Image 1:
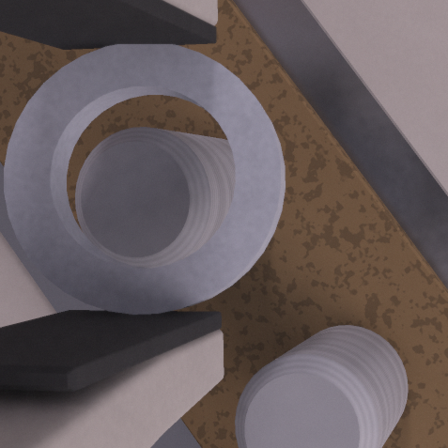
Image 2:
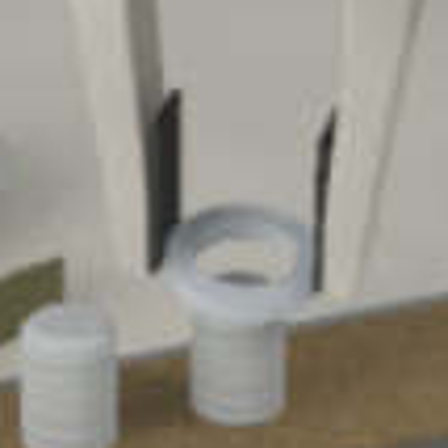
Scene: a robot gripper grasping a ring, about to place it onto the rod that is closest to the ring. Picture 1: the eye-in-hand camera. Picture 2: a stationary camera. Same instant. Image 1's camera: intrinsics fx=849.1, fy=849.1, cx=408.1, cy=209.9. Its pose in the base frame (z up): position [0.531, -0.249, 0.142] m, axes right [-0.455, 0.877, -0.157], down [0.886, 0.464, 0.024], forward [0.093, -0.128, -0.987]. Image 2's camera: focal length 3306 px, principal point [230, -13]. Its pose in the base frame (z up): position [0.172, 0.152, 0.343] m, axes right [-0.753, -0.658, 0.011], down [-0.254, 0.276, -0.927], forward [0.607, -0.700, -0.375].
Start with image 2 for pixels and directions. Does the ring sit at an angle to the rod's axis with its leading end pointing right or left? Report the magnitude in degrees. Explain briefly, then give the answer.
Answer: Leading end at [243, 273]
10 mm back along its center line: [246, 232]
If it were straight, that would be at [244, 226]
The difference has a component of 1.8 px right
At about 5.11 px/mm, that's 1.8 / 5.11 = 0.4 mm
Its tail end leans asin(0.4 / 10) = 2° that way, so its leading end points left
=> left, 2°

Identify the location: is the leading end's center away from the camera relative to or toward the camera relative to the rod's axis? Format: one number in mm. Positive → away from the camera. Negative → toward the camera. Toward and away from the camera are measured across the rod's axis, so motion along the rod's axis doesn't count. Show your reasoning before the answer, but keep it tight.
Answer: Image 2: leading end at [243, 273], rod at [239, 288]
Image 1: leading end at [154, 180], rod at [134, 199]
Let g be the gap along the axis, d the offset away from image 2's camera, and s the offset to the right in image 2
s ≈ 0.9 mm
In image 2 it looks 3.0 mm out along the axis: 0.89 g + 0.46 d = 3.0
In image 1 it looks -2.3 mm out along the axis: 0.45 g + 0.87 d + 0.18 s = -2.3
Solving: g = 6.6 mm, d = -6.2 mm
=> -6.2

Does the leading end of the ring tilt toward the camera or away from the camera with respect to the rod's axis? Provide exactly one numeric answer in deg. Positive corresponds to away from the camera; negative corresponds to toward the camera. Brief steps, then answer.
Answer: If it were straight, the ring would be seen about 63° from end-on
It's seen about 51° from end-on
Its tail end leans 63 - 51 = 12° toward the camera, so its leading end points away from the camera
=> 12
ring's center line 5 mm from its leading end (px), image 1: [143, 176]
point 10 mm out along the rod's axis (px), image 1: [93, 200]
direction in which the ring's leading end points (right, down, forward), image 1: [-0.04, 0.06, 1.00]
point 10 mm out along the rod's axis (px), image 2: [239, 242]
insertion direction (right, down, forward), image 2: [-0.01, 0.93, 0.38]
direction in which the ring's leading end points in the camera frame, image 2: [-0.04, 0.83, 0.56]
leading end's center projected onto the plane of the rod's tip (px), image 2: [243, 303]
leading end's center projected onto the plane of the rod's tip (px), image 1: [178, 181]

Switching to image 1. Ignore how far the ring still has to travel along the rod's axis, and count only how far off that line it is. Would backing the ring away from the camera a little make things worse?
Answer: No
